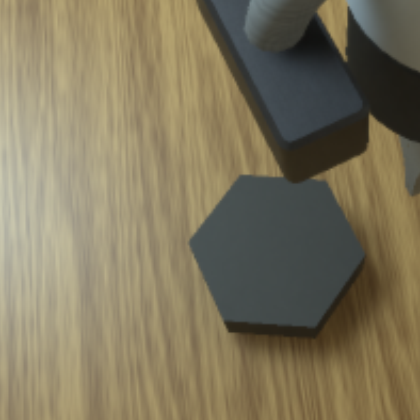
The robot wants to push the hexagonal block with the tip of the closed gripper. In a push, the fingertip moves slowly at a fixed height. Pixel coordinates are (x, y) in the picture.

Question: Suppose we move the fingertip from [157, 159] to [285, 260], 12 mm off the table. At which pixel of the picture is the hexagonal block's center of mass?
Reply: [277, 255]

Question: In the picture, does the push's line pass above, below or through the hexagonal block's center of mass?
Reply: Through it

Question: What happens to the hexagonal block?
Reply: It slides along with almost no turn.
